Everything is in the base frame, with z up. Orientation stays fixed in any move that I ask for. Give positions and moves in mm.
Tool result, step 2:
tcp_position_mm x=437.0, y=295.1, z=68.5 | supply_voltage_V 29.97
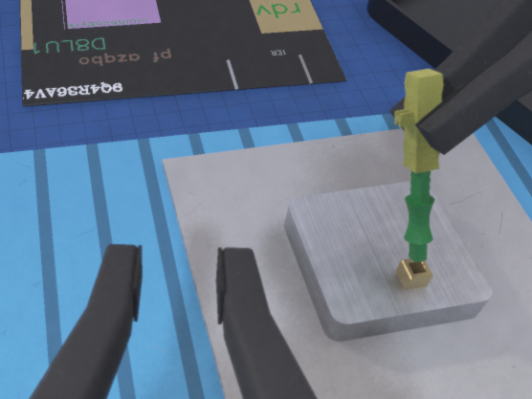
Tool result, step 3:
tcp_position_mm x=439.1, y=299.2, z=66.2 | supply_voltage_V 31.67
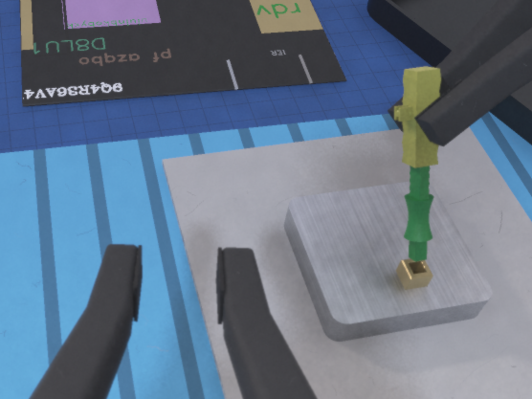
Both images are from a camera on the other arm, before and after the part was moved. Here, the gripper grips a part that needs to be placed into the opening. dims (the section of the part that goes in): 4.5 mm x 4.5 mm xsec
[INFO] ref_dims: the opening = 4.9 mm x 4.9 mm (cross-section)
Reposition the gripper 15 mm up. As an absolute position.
x=439.1, y=299.2, z=81.2
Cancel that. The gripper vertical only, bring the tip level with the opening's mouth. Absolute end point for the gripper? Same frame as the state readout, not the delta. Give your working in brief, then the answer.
Now at x=439.1, y=299.2, z=66.2
Move by x=0.0, y=0.0, z=-4.4
x: 439.1 + 0.0 = 439.1
y: 299.2 + 0.0 = 299.2
z: 66.2 - 4.4 = 61.8
Final answer: x=439.1, y=299.2, z=61.8
